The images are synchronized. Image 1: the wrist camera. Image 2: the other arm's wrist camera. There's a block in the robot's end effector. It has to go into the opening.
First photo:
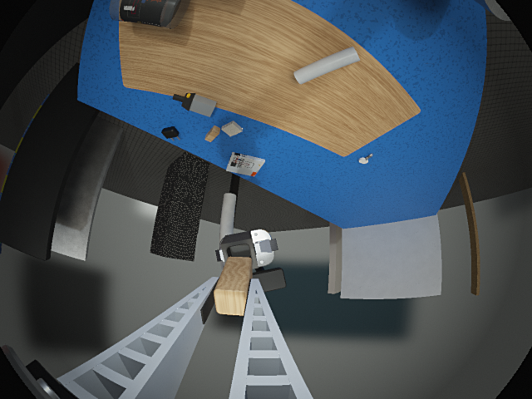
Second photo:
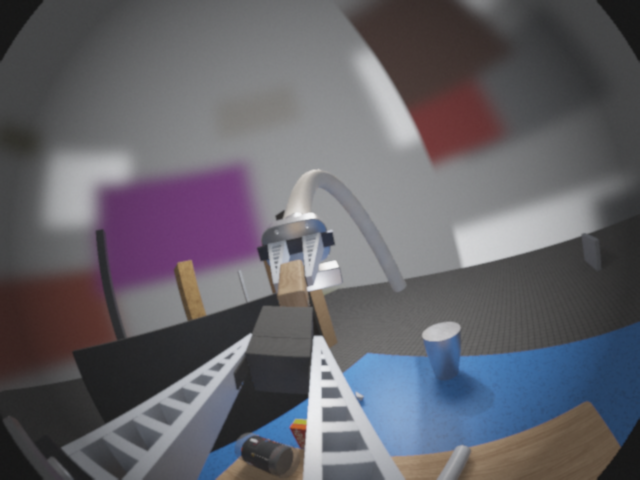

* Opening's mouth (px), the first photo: [239, 256]
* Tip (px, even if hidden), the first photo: [239, 267]
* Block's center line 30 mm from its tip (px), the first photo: [233, 292]
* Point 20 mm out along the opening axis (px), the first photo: [238, 265]
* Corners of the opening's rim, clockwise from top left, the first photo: [225, 247], [248, 243], [253, 264], [230, 268]
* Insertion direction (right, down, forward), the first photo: [-0.10, -0.02, 0.99]
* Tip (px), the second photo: [293, 303]
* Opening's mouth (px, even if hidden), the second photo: [289, 326]
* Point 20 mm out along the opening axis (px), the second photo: [292, 306]
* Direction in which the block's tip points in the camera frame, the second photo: [0.11, 0.38, -0.92]
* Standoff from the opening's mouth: 20.2 mm
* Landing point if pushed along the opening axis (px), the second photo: [290, 323]
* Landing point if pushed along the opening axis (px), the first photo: [240, 258]

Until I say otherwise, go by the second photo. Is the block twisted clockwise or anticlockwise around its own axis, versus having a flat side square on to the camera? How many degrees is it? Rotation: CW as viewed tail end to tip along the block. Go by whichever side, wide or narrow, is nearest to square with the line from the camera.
Clockwise, 13°

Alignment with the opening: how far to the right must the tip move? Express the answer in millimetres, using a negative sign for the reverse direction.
-0.3

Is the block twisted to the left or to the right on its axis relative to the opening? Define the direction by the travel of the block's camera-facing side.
Left

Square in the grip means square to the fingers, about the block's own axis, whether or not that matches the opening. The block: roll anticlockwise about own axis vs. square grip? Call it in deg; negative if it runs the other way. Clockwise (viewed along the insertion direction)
0

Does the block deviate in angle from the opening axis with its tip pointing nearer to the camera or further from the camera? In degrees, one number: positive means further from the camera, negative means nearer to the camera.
+5

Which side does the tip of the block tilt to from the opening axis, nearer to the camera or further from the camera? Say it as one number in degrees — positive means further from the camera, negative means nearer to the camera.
+5

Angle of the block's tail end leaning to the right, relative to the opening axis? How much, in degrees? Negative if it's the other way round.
-8

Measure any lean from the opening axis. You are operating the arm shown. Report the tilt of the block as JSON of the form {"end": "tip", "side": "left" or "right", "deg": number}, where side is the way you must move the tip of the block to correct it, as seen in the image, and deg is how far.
{"end": "tip", "side": "left", "deg": 8}

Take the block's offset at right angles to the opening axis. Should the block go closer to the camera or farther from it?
Farther
